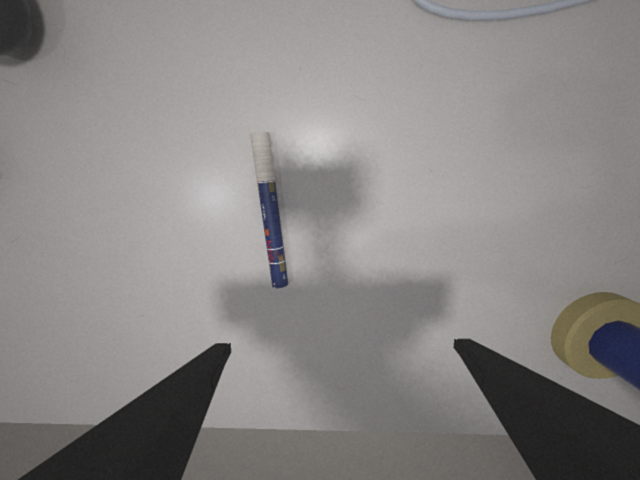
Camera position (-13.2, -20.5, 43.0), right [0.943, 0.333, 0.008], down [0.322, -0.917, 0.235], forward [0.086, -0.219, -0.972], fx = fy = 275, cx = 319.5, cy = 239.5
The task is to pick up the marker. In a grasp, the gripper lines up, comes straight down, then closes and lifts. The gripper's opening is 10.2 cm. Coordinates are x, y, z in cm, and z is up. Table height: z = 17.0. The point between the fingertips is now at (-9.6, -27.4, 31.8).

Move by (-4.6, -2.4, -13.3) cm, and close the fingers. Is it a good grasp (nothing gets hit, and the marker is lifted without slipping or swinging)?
No

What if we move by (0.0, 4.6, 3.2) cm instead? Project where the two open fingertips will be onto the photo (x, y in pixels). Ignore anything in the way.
(238, 287) and (567, 281)

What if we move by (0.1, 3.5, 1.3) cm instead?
(246, 293) and (512, 288)

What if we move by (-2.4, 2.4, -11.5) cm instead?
(252, 231) and (374, 229)

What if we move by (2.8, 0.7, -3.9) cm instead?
(299, 310) and (469, 307)

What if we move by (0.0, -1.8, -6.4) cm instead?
(252, 313) and (398, 310)

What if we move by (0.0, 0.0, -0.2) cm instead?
(232, 344) and (451, 340)

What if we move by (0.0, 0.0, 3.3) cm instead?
(201, 407) and (500, 401)

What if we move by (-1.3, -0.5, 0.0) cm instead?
(201, 348) and (424, 344)
